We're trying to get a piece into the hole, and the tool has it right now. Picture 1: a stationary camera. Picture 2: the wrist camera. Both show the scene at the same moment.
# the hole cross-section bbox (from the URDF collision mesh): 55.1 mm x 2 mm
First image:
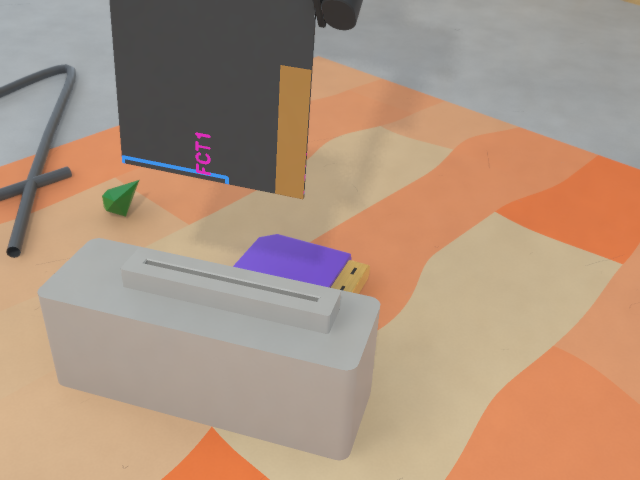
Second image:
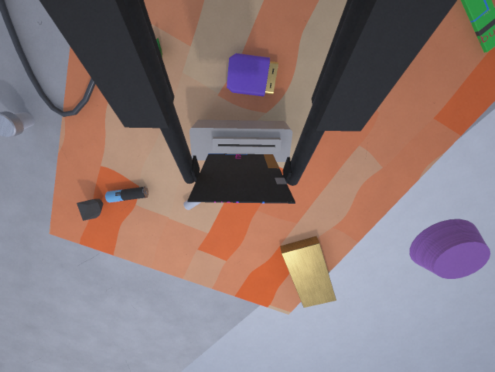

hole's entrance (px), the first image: (229, 279)
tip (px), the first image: (210, 180)
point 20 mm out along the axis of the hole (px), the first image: (226, 222)
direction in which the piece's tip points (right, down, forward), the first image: [-0.07, 0.86, 0.51]
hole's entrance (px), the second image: (246, 145)
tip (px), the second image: (240, 154)
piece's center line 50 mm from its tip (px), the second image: (241, 176)
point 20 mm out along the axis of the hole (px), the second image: (246, 152)
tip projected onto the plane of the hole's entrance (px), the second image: (241, 143)
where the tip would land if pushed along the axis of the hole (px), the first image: (215, 271)

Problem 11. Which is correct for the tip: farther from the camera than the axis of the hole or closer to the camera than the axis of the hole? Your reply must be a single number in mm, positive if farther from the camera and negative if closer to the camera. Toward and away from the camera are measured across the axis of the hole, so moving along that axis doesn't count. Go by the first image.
4.4

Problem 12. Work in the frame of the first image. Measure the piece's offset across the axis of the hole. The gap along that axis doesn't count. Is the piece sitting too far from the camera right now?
Yes

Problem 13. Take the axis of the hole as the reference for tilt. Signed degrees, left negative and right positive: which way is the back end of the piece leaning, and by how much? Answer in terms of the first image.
+2°

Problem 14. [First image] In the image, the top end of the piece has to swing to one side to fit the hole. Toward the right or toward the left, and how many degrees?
Toward the left, 2°

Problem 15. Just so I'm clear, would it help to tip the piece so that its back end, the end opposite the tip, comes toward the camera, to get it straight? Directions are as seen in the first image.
Yes

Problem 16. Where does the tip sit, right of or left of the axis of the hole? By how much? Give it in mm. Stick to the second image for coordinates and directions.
left, 5.3 mm

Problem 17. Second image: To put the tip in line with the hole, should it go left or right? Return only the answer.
right
